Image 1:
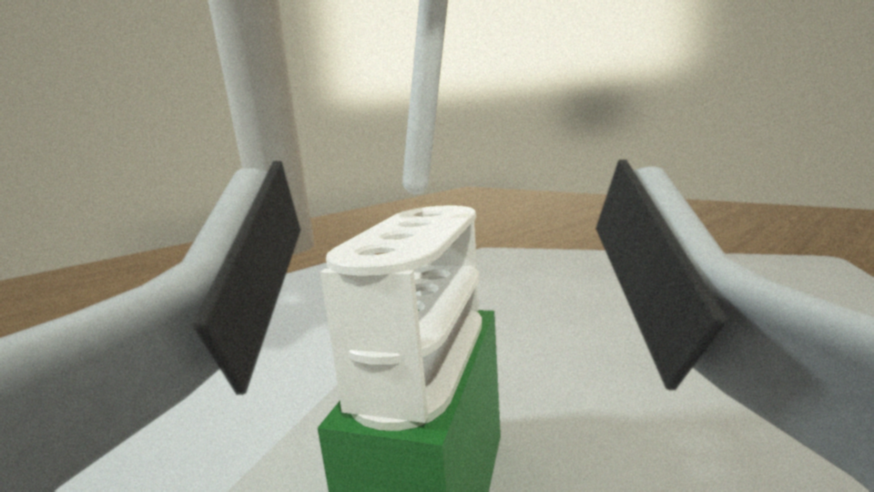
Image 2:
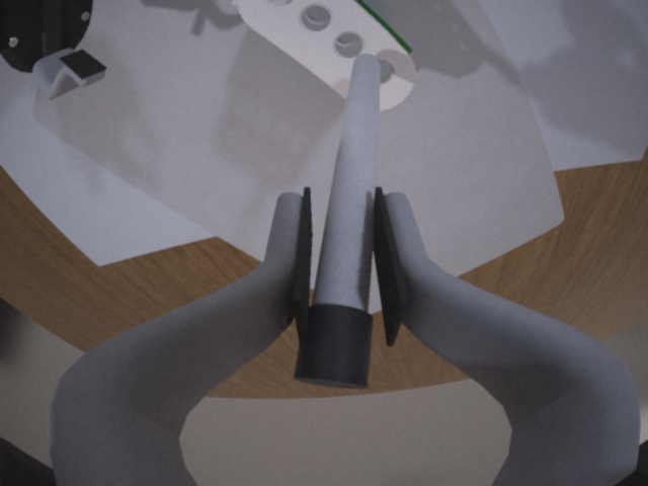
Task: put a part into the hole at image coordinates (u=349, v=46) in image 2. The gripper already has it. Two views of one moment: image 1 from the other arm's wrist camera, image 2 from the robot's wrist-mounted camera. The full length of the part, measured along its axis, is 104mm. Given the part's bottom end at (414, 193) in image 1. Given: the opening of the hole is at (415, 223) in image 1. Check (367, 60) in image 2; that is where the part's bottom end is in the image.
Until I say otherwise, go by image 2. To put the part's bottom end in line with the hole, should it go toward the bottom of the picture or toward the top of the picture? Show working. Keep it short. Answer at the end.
Tip at (367, 60), hole at (349, 46)
Gap along the axis ≈ 9.6 mm
Pushed straight in, it lands at (364, 54)
Its miss has a component of 7.5 px toward the bottom of the picture
Scale that way ≈ 2.35 px/mm
Offset = 7.5 / 2.35 = 3.2 mm
Final answer: Up
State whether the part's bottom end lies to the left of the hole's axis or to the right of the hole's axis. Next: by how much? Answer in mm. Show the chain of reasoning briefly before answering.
Tip at (367, 60), hole at (349, 46)
Gap along the axis ≈ 9.6 mm
Pushed straight in, it lands at (364, 54)
Its miss has a component of 15.4 px to the right
Scale that way ≈ 2.59 px/mm
Offset = 15.4 / 2.59 = 5.9 mm
Final answer: Right, 5.9 mm
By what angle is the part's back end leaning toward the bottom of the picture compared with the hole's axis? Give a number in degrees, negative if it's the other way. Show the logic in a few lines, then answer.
Tip at (367, 60)
50 mm back along its center line: (358, 145)
If it were straight, that would be at (390, 121)
The difference has a component of 26.7 px toward the bottom of the picture
At about 3.64 px/mm, that's 26.7 / 3.64 = 7.3 mm
Its back end leans asin(7.3 / 50) = 8° that way, so its tip points toward the top of the picture
Final answer: 8
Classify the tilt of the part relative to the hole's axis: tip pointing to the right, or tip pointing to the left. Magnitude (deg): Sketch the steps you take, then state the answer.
Tip at (367, 60)
50 mm back along its center line: (358, 145)
If it were straight, that would be at (390, 121)
The difference has a component of 28.7 px to the left
At about 4.22 px/mm, that's 28.7 / 4.22 = 6.8 mm
Its back end leans asin(6.8 / 50) = 8° that way, so its tip points to the right
Final answer: Right, 8°
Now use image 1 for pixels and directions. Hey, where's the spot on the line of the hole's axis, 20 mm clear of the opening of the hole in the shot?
(410, 166)
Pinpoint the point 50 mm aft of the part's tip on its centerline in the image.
(429, 46)
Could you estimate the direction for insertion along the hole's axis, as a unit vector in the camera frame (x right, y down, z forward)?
[0.08, 0.96, 0.26]
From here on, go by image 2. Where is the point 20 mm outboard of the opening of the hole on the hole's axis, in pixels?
(352, 60)
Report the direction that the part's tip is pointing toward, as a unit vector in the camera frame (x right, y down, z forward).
[0.12, -0.85, 0.51]
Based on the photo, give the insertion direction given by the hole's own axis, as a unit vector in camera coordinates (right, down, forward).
[-0.01, -0.77, 0.63]
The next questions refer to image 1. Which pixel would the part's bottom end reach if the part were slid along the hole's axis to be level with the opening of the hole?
(416, 219)
